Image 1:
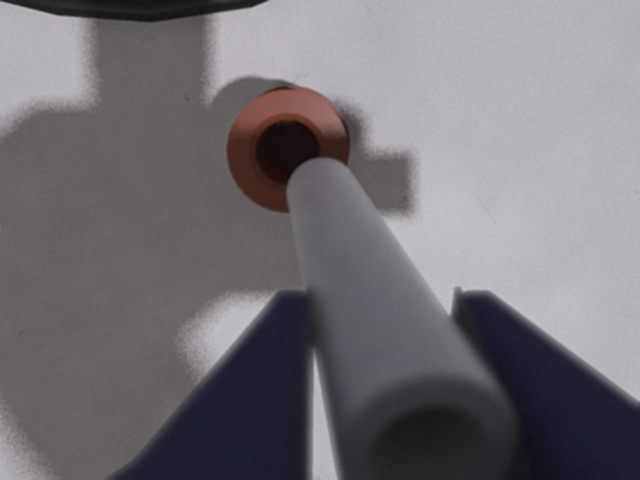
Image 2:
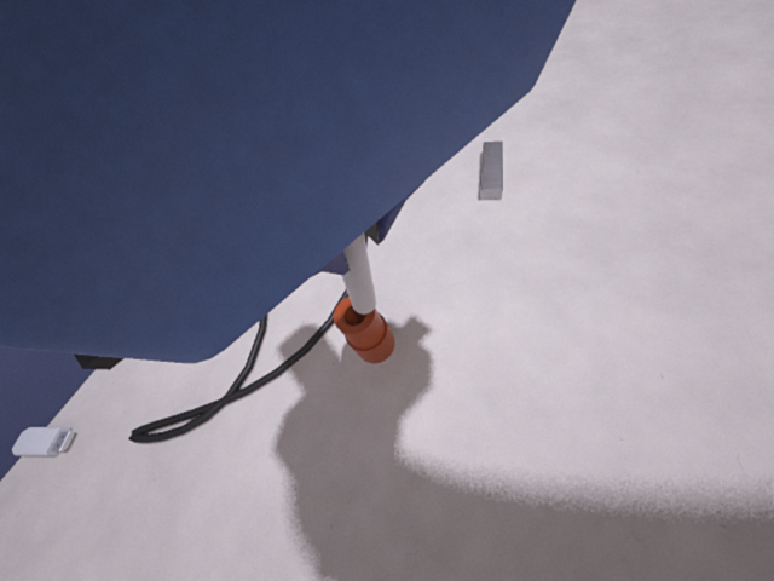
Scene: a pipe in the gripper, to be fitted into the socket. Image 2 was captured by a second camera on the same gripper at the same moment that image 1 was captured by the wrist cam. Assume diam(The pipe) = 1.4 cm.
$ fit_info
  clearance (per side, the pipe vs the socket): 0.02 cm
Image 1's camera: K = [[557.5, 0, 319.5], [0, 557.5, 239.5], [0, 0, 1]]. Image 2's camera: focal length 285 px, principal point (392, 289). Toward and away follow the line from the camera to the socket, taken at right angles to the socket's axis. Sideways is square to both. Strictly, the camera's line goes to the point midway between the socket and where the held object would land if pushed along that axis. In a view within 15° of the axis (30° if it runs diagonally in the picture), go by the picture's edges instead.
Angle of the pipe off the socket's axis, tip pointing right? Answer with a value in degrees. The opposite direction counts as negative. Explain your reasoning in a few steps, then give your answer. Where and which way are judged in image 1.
Tip at (322, 192)
50 mm back along its center line: (368, 307)
If it were straight, that would be at (328, 257)
The difference has a component of 41.5 px right
At about 8.86 px/mm, that's 41.5 / 8.86 = 4.7 mm
Its rear end leans asin(4.7 / 50) = 5° that way, so its tip points left
Answer: -5
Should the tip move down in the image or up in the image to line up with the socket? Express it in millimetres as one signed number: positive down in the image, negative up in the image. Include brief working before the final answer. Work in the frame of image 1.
Tip at (322, 192), socket at (287, 153)
Gap along the axis ≈ 12.7 mm
Pushed straight in, it lands at (321, 184)
Its miss has a component of 31.3 px down in the image
Scale that way ≈ 4.58 px/mm
Offset = 31.3 / 4.58 = 6.8 mm
Answer: -6.8
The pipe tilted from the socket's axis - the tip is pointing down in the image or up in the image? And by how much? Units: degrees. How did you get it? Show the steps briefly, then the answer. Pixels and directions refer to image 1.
Tip at (322, 192)
50 mm back along its center line: (368, 307)
If it were straight, that would be at (328, 257)
The difference has a component of 50.9 px down in the image
At about 8.48 px/mm, that's 50.9 / 8.48 = 6.0 mm
Its rear end leans asin(6.0 / 50) = 7° that way, so its tip points up in the image
Answer: Up, 7 degrees
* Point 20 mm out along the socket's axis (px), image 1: (282, 161)
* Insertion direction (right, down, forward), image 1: [-0.01, -0.23, 0.97]
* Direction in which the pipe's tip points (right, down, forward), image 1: [-0.10, -0.34, 0.93]
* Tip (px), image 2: (364, 302)
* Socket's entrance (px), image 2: (354, 313)
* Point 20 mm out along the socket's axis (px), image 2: (343, 298)
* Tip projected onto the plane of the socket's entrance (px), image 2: (370, 312)
